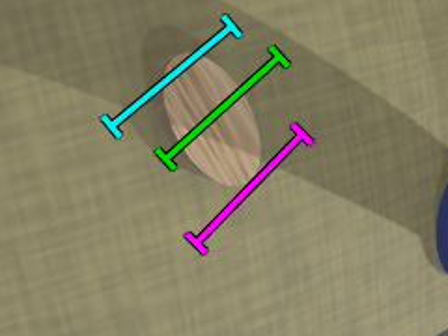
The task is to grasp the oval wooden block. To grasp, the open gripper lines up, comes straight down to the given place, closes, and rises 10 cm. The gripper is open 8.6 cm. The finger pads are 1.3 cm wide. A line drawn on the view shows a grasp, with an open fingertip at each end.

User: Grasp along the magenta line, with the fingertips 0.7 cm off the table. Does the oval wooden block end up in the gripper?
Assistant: No.
